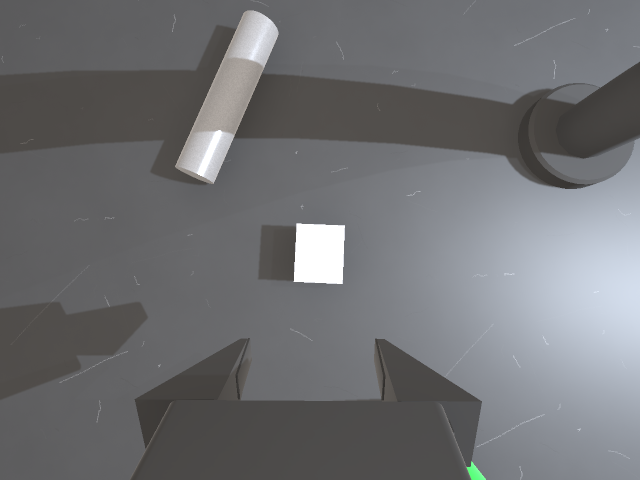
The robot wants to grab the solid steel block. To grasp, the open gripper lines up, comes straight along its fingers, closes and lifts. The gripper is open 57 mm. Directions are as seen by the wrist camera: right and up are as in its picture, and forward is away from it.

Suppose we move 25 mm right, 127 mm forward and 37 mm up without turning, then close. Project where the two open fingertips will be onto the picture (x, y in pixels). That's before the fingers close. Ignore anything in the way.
(311, 257) and (381, 257)

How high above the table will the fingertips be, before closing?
26 mm

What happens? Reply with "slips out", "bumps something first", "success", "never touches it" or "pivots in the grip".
bumps something first

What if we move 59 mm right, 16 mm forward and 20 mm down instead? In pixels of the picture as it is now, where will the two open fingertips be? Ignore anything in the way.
(373, 378) and (486, 379)

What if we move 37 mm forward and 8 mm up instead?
(263, 316) and (364, 316)

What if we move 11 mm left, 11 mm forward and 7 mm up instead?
(232, 329) and (348, 329)

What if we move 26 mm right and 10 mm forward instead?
(308, 342) and (425, 343)

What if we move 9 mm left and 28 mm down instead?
(231, 410) and (354, 410)

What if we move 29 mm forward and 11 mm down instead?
(261, 353) and (366, 353)

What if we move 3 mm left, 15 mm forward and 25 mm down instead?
(251, 390) and (365, 391)

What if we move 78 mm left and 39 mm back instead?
(10, 382) and (169, 383)
